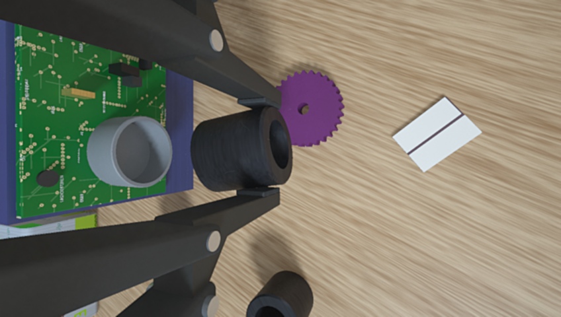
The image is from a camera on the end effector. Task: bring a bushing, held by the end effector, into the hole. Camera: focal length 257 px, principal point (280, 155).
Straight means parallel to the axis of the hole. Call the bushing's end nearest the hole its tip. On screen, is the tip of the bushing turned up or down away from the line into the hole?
down

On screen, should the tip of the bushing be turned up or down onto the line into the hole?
up

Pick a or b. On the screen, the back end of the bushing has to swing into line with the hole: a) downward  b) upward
a

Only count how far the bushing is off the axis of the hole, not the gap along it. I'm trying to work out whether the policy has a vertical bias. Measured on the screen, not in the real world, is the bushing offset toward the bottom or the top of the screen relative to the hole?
Bottom

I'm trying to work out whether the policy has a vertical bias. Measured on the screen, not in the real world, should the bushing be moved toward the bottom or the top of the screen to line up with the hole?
Top

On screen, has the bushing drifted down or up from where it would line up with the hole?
Down

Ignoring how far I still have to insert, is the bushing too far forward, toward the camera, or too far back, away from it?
It's too far forward.

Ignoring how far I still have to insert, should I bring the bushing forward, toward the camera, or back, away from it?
I should bring it back.
